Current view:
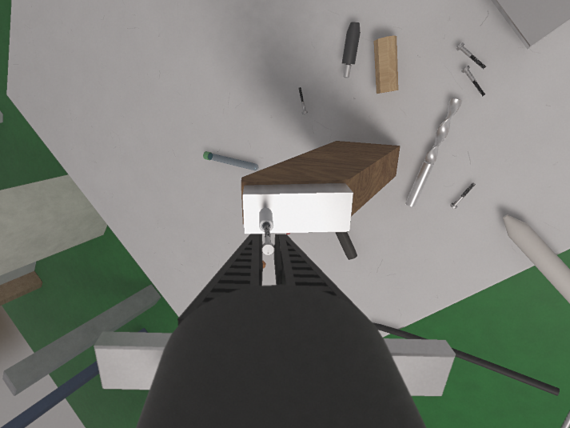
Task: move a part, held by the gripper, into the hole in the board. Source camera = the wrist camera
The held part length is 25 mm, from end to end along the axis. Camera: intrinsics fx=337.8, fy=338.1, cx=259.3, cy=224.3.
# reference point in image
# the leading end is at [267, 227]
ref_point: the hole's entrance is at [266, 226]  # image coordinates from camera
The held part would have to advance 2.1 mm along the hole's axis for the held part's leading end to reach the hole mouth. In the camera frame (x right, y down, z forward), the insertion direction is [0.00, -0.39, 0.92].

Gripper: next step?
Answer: It's lined up and straight, so guide it straight in.
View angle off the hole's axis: 23.4°
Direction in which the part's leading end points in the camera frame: [0.00, -0.39, 0.92]
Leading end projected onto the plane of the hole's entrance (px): [266, 225]
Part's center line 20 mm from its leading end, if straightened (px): [267, 245]
